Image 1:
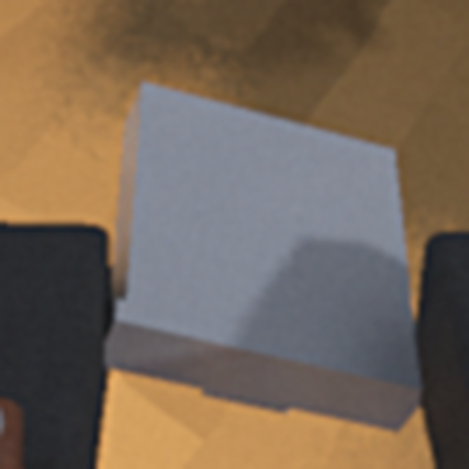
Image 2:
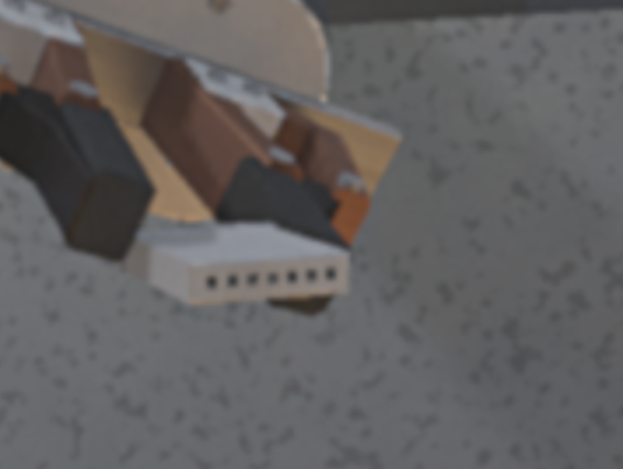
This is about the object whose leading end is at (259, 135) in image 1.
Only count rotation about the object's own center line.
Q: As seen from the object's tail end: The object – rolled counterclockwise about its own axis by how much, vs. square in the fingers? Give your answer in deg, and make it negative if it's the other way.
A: -18
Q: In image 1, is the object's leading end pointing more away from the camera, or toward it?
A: away
